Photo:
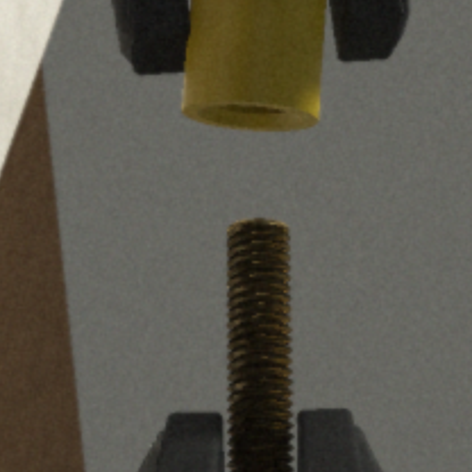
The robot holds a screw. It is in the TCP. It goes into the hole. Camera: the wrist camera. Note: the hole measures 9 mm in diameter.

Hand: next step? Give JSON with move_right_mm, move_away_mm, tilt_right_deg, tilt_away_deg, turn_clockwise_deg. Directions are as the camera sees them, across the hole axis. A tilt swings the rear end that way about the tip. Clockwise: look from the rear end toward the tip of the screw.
{"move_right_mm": -1.9, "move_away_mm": -16.3, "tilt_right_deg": -4, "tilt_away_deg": 12, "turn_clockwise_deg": 0}

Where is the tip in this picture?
(258, 228)

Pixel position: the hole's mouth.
(250, 117)

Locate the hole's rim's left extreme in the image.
(209, 114)

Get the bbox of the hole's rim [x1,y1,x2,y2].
[210, 107, 290, 125]

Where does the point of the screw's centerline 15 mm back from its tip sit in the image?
(259, 347)

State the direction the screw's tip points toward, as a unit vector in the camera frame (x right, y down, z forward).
[-0.02, -0.94, 0.33]

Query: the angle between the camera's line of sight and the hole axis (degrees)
77.9

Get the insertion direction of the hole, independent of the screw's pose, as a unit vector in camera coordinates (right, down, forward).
[0.07, -0.99, 0.14]

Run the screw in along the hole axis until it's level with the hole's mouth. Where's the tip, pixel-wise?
(264, 146)
